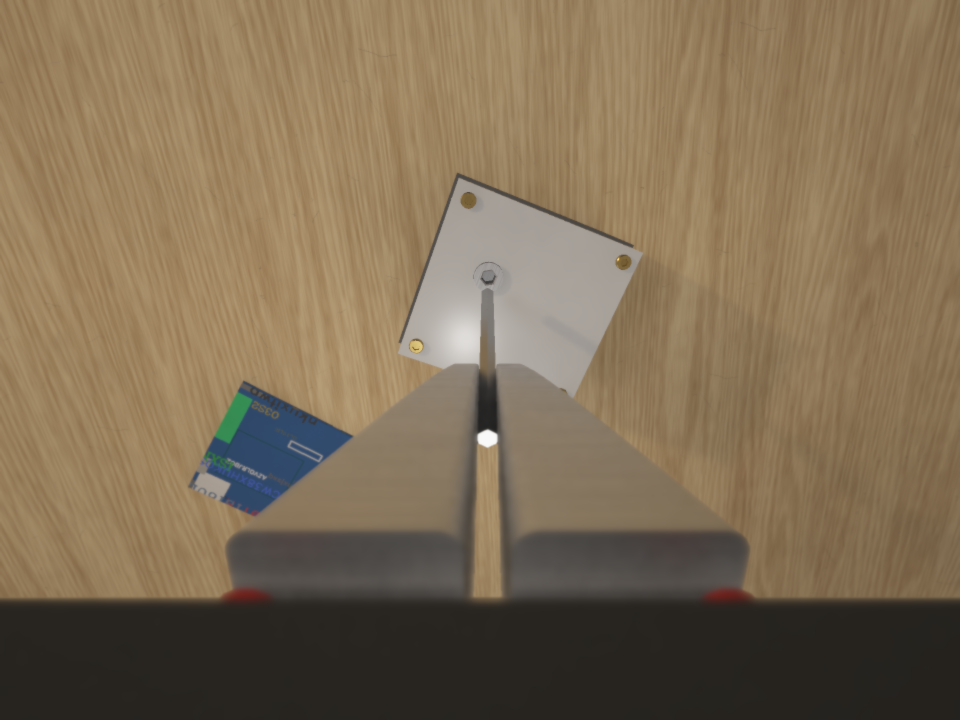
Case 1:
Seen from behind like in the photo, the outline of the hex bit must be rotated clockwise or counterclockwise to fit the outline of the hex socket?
clockwise
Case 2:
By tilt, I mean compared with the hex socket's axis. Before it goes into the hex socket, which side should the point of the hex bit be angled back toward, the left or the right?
It should be angled back toward the left.
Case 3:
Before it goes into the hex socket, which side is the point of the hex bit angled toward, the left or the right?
It's angled toward the right.
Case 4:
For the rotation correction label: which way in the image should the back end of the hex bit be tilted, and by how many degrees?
Right, 3°
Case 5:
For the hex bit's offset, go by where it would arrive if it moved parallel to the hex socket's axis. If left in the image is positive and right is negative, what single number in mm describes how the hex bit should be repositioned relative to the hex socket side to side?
-1.0 mm
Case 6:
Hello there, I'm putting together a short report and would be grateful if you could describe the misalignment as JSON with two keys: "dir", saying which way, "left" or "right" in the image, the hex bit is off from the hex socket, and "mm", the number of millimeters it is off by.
{"dir": "left", "mm": 1.0}
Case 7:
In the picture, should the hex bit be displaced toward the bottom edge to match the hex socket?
No
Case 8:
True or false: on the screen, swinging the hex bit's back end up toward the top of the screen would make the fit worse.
False
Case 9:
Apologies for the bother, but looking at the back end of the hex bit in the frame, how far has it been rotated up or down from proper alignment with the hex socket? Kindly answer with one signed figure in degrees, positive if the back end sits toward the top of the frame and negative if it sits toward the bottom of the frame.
-7°
